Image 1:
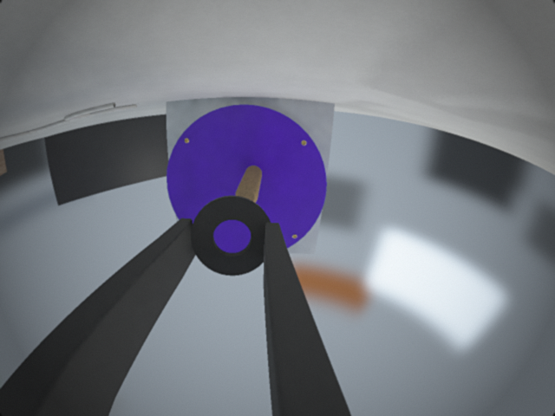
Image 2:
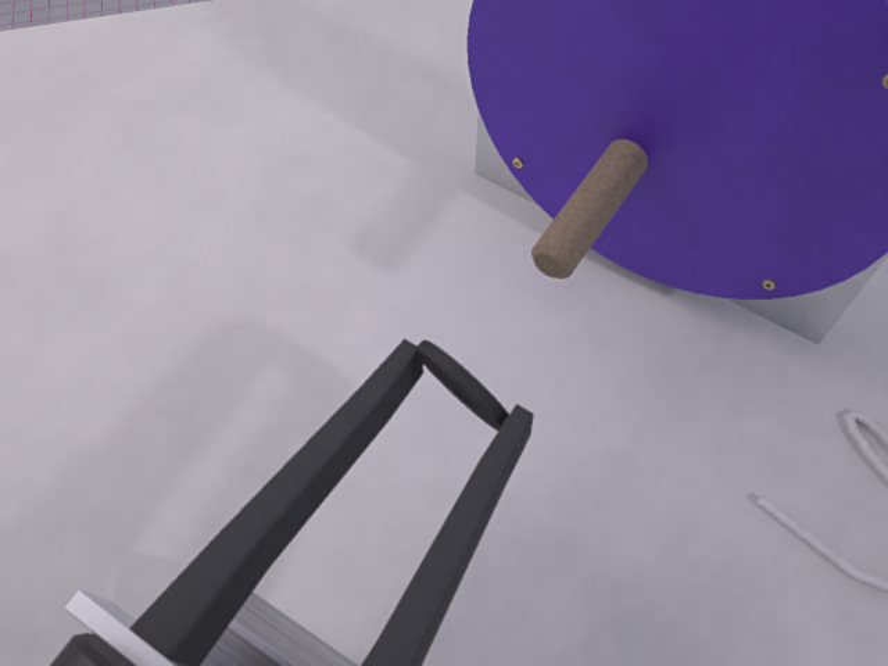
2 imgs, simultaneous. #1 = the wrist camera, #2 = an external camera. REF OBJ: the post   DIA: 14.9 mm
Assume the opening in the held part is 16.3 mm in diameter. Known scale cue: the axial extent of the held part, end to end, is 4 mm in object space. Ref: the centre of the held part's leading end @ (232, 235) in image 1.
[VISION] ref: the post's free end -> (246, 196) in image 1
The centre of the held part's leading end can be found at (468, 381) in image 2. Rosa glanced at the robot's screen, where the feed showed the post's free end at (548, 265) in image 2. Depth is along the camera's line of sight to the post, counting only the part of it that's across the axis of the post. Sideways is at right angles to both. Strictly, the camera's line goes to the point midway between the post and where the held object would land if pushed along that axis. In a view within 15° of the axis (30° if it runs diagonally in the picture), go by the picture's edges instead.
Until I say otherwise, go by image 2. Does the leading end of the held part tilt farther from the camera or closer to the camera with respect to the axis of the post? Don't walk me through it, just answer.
Closer

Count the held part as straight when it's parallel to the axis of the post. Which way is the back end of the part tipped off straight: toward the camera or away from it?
The back end is tipped away from the camera.

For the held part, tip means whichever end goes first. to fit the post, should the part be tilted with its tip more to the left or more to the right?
left

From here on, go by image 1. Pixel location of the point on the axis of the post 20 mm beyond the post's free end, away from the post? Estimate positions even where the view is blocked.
(241, 210)

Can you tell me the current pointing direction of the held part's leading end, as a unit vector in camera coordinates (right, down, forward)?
[-0.21, -0.19, 0.96]

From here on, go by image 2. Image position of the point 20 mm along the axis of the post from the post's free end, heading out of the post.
(515, 310)

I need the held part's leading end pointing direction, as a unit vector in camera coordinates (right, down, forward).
[0.68, -0.72, 0.14]

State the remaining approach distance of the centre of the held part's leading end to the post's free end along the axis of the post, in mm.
48.0 mm

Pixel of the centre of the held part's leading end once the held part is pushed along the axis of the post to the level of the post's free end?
(549, 268)

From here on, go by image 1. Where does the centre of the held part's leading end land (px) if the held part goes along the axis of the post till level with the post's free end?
(245, 195)

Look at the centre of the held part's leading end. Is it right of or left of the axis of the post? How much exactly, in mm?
Left, 0.9 mm

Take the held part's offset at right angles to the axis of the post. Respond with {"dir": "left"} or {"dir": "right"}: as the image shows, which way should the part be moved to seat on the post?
{"dir": "right"}
